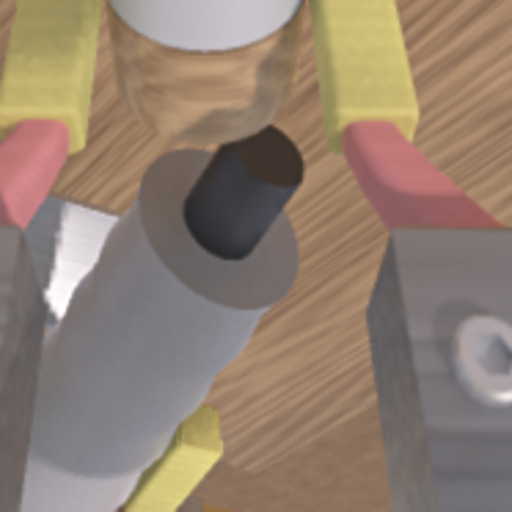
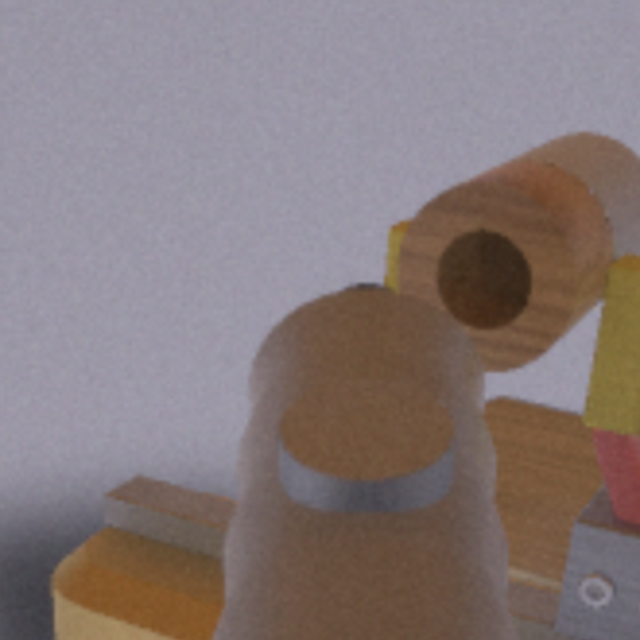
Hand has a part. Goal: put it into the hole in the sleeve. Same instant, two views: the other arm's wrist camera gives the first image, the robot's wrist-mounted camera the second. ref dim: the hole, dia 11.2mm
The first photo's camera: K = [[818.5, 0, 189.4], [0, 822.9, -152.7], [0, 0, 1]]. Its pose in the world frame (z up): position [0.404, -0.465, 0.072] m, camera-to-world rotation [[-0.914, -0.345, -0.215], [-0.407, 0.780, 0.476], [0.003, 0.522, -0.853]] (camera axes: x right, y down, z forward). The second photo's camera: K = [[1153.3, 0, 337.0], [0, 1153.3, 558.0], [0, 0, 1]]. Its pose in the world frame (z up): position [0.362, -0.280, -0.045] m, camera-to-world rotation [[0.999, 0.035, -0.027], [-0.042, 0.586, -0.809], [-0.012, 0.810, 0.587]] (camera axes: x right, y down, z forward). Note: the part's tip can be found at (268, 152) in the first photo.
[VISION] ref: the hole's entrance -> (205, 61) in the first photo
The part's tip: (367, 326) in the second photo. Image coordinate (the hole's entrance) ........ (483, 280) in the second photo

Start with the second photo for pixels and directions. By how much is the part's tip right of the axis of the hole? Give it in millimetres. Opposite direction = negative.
-7.8
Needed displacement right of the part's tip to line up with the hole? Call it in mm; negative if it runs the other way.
7.8
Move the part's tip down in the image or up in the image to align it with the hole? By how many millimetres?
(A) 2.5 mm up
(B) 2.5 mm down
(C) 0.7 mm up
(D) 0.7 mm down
A
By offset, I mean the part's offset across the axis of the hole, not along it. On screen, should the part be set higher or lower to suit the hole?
higher
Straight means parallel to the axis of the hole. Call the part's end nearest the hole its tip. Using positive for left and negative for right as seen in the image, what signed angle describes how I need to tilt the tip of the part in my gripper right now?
-25°
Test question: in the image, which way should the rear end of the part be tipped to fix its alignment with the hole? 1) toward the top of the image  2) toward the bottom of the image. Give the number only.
1
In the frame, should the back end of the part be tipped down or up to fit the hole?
up
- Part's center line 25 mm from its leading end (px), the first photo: (182, 277)
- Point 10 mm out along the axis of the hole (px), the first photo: (205, 113)
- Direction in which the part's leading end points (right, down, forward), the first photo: [0.42, -0.81, -0.40]
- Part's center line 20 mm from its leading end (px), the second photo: (366, 434)
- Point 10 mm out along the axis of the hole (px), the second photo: (449, 304)
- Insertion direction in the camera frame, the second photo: [0.45, -0.43, 0.78]
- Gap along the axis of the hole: 13.6 mm
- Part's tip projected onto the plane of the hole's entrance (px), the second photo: (418, 294)
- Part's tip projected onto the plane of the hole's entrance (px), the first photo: (273, 82)
